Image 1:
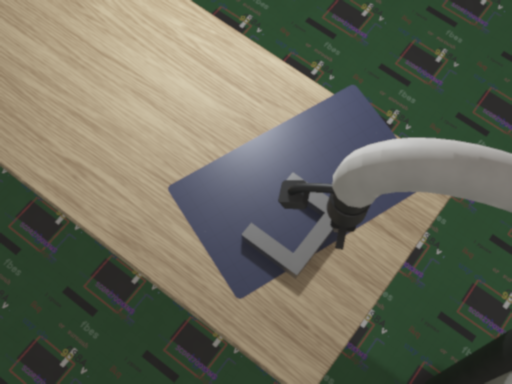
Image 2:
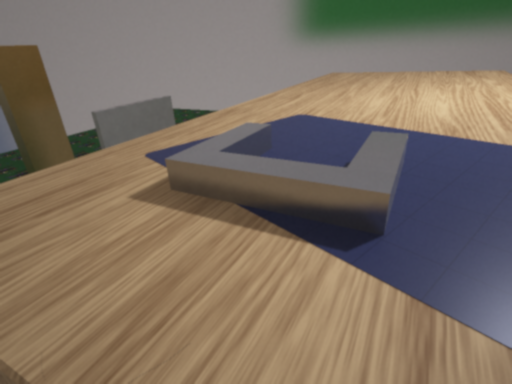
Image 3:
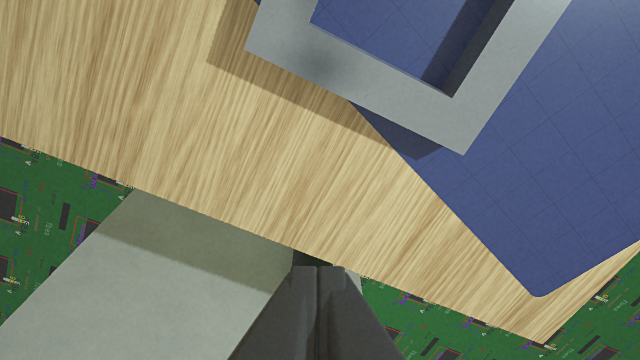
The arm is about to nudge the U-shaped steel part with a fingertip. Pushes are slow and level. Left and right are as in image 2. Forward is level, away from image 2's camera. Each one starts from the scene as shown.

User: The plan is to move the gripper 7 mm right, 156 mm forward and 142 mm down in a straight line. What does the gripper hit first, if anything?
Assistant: Nothing

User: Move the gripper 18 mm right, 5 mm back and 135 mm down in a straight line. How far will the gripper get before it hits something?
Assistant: All the way

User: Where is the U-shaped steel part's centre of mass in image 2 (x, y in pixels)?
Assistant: (286, 166)

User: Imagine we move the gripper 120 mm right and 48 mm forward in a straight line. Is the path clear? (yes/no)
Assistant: yes

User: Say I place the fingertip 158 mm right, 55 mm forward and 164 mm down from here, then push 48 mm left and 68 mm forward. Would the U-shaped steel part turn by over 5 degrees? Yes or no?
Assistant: Yes

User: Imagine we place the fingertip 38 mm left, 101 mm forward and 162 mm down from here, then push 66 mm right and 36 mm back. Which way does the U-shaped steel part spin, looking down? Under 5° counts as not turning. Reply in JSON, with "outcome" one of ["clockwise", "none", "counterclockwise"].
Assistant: {"outcome": "none"}

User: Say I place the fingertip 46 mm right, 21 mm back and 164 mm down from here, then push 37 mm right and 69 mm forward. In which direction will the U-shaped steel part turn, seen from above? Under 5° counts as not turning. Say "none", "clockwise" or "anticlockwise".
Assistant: anticlockwise

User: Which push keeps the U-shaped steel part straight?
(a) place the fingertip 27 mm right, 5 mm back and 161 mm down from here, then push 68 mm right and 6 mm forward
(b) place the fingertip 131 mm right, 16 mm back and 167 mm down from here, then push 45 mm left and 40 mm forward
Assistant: (b)

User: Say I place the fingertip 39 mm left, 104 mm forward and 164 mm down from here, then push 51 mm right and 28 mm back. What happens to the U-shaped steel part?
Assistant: It slides along with almost no turn.
